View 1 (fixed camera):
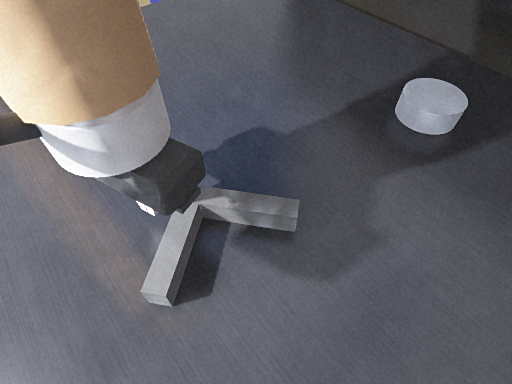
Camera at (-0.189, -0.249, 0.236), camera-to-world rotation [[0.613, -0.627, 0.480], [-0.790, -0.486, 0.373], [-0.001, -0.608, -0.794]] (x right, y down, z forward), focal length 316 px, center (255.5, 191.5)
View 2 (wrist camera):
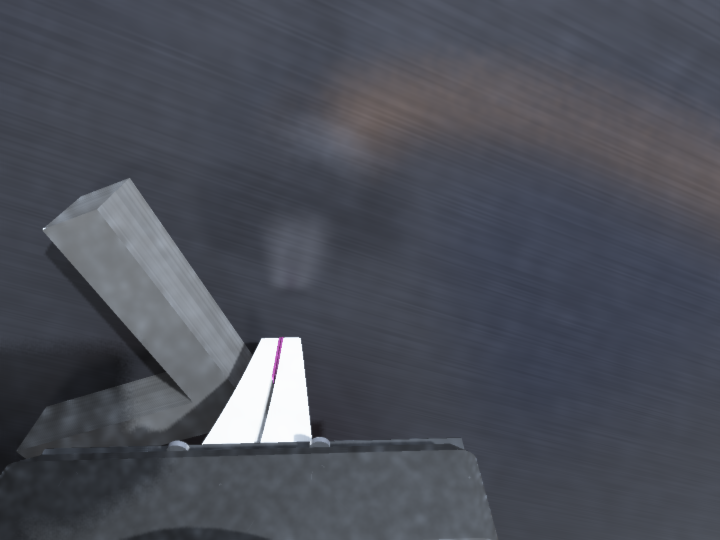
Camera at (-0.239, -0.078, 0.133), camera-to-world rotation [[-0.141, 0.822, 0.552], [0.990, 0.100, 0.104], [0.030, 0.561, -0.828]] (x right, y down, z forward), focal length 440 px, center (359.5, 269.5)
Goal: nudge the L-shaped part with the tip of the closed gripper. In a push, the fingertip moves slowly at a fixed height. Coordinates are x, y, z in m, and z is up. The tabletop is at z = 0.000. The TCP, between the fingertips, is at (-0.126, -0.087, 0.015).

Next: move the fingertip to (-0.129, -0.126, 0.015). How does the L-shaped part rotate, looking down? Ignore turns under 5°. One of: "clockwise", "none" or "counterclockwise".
counterclockwise

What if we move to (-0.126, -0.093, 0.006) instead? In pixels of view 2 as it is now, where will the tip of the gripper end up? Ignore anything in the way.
(269, 323)
